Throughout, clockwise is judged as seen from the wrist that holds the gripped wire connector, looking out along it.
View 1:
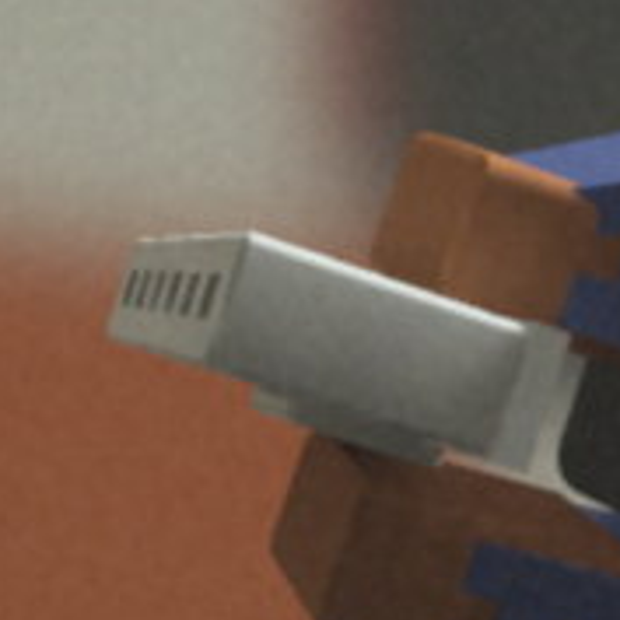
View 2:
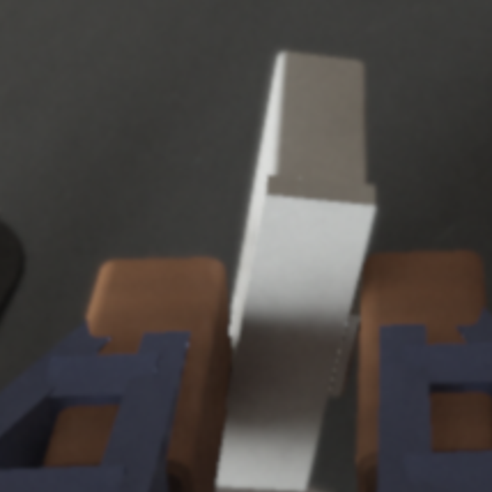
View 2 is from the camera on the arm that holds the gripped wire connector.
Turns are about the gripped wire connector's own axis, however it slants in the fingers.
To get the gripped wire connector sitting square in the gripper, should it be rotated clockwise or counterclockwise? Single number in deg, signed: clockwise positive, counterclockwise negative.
-11
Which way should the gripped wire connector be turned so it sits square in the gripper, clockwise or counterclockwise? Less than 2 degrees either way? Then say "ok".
Counterclockwise
